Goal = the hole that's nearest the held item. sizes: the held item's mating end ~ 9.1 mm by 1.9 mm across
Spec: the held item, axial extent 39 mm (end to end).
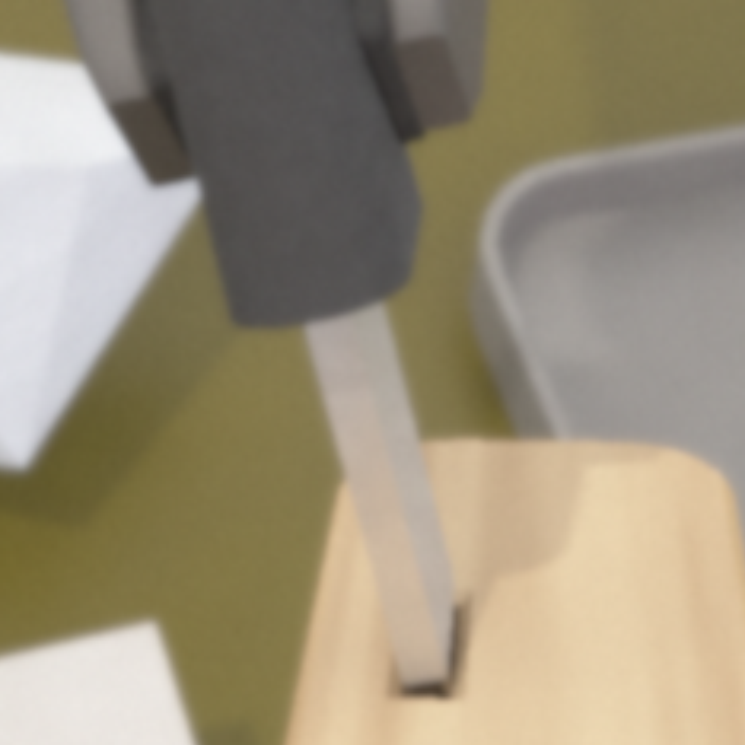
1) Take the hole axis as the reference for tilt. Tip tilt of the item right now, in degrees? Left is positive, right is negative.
-13°
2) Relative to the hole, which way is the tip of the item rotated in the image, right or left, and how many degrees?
Right, 13 degrees
